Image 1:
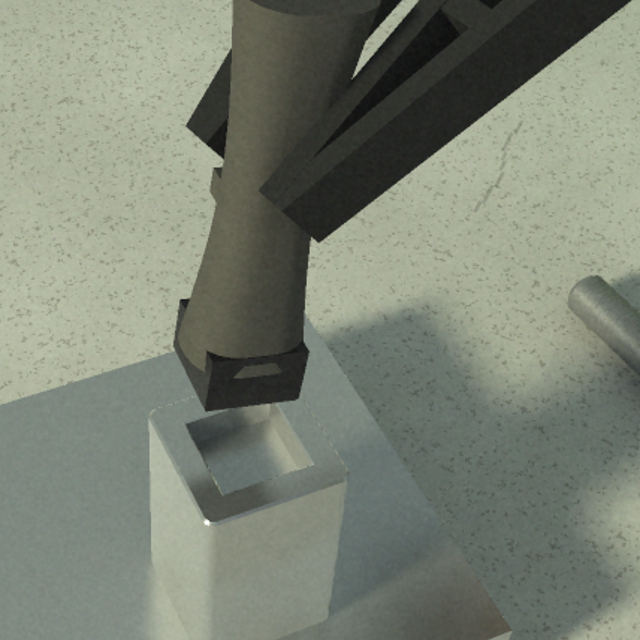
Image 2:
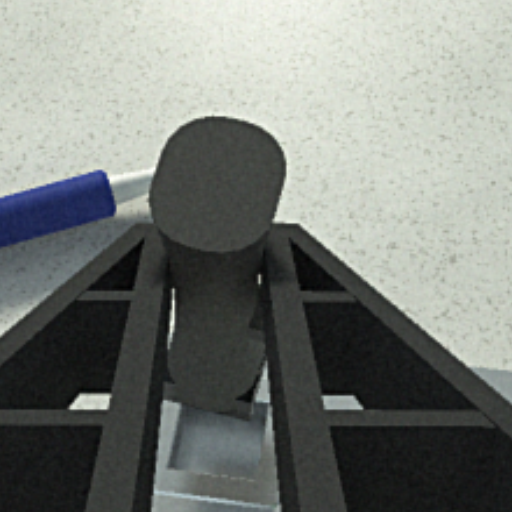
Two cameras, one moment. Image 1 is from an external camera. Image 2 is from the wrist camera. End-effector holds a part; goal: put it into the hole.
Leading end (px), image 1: [234, 375]
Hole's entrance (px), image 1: [247, 442]
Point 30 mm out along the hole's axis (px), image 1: [256, 293]
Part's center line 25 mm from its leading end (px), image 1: [263, 218]
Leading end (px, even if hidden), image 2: [217, 370]
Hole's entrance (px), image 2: [218, 434]
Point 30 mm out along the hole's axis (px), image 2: [203, 326]
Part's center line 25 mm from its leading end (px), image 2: [217, 300]
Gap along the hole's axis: 15 mm
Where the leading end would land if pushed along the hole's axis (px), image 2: [224, 421]
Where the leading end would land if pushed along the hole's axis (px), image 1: [231, 445]
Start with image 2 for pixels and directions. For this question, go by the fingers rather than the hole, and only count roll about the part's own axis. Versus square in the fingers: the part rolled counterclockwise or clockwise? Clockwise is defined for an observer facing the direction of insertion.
Clockwise
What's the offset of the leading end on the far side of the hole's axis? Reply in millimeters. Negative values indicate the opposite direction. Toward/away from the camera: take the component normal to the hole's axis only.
2
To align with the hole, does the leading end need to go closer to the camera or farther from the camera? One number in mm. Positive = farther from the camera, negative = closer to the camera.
-2
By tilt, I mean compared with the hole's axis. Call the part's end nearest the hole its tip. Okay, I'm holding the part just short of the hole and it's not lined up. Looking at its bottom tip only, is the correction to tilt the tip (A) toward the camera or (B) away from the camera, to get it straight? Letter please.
A
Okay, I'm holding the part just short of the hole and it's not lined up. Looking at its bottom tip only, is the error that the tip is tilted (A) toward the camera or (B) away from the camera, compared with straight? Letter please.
B
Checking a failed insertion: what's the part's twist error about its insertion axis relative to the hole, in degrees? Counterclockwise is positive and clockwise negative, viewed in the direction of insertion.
-5°
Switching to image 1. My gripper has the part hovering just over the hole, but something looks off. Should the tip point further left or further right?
Further right.
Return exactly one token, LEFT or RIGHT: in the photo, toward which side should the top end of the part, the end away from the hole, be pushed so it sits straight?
LEFT
